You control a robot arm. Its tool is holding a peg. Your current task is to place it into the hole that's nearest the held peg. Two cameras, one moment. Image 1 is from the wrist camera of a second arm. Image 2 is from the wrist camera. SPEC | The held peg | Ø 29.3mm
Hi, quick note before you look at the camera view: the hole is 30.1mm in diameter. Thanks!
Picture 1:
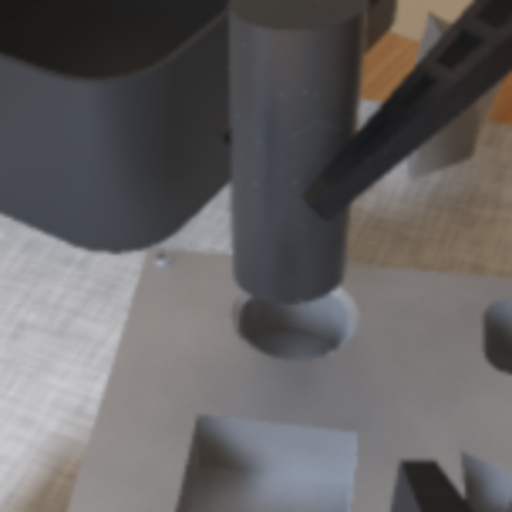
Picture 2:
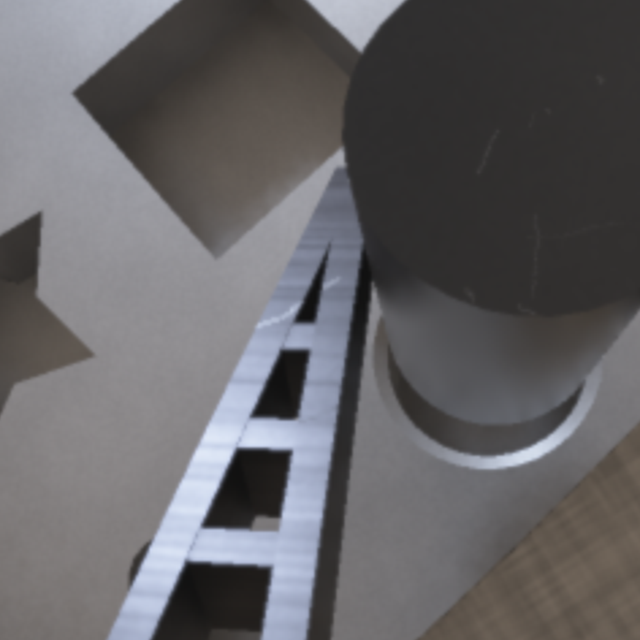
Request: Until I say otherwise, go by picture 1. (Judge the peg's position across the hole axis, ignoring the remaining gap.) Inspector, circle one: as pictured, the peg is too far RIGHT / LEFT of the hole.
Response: Left

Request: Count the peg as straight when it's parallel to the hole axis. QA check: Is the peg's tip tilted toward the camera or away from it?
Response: The tip is tilted 3° toward the camera.

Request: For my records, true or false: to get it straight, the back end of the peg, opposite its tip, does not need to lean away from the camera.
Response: True
